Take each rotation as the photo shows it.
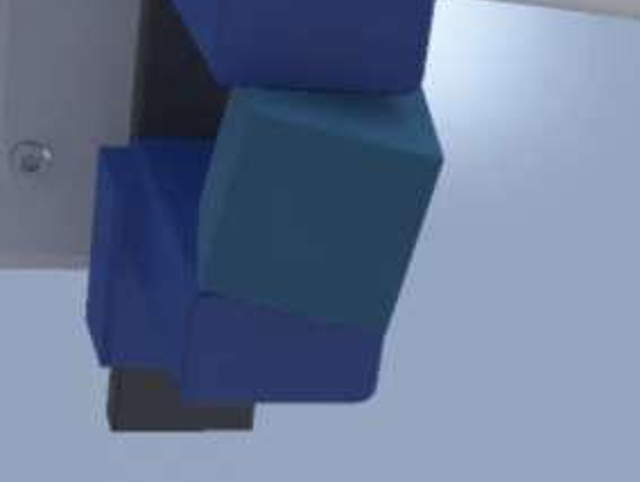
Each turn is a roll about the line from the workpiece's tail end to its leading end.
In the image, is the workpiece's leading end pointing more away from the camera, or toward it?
Toward
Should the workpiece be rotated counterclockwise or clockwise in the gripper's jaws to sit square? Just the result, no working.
Counterclockwise
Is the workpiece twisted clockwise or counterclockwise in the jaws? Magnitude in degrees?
9 degrees clockwise
